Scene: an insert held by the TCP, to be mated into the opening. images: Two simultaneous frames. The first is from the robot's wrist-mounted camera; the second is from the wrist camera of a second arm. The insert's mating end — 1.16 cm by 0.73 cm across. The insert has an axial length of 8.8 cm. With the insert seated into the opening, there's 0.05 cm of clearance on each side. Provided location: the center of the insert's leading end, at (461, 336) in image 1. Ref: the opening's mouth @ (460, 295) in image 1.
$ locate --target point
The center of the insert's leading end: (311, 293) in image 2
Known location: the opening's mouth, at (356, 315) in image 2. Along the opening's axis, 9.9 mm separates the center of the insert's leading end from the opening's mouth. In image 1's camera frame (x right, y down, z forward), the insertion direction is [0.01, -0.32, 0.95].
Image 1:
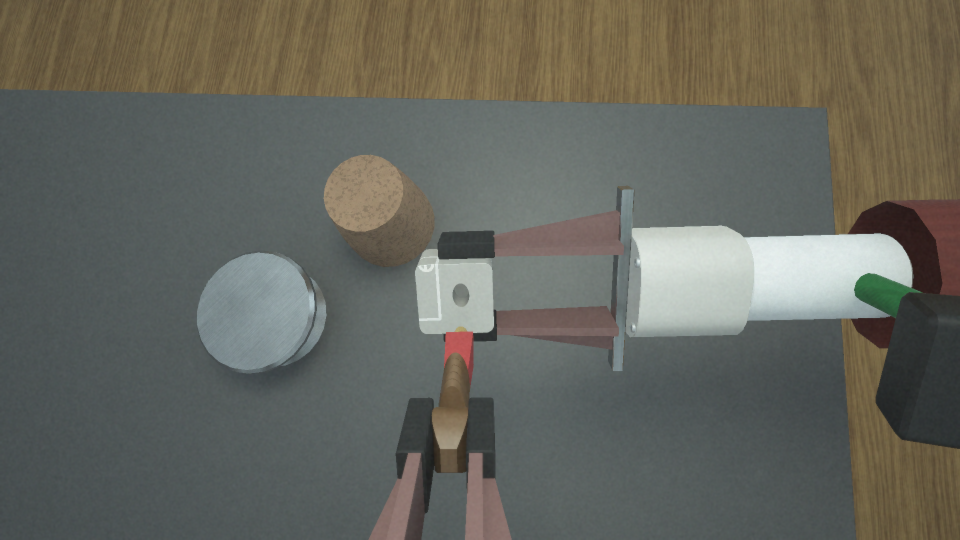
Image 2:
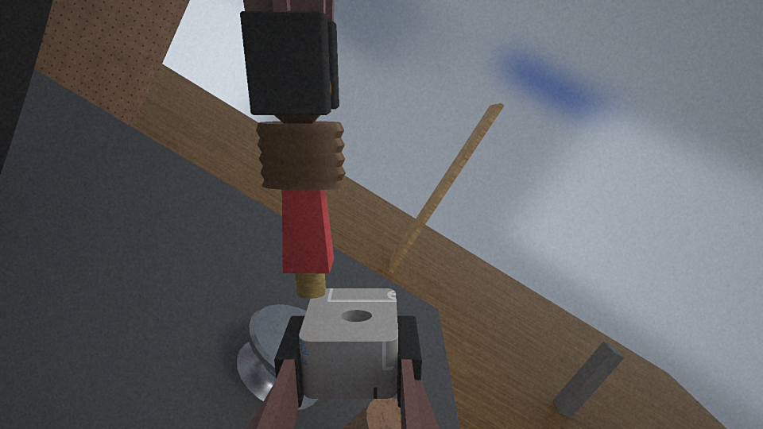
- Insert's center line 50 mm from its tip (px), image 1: (455, 394)
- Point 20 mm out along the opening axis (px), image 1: (458, 311)
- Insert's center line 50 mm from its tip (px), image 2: (302, 169)
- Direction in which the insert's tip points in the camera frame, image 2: [0.00, 0.94, 0.34]
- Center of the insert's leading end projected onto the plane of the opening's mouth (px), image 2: (312, 315)
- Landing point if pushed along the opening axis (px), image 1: (462, 327)

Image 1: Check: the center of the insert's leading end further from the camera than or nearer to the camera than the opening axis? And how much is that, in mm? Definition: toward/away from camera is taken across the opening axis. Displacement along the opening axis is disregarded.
Further, 17.4 mm

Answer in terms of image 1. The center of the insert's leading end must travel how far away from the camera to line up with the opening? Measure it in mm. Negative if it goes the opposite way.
-17.4

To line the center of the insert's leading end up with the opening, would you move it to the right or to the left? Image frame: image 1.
Left
